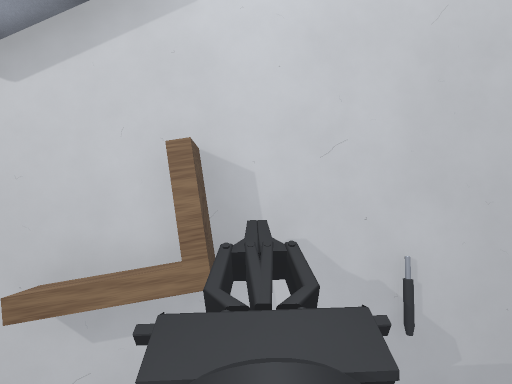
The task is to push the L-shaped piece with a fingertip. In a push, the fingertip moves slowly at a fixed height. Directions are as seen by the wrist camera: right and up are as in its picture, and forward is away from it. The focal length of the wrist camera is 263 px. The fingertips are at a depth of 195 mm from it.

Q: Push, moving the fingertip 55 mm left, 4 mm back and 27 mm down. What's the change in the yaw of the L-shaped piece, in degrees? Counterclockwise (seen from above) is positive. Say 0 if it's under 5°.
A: -27

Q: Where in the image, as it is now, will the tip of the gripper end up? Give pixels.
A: (181, 271)

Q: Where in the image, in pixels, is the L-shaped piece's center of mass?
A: (148, 253)
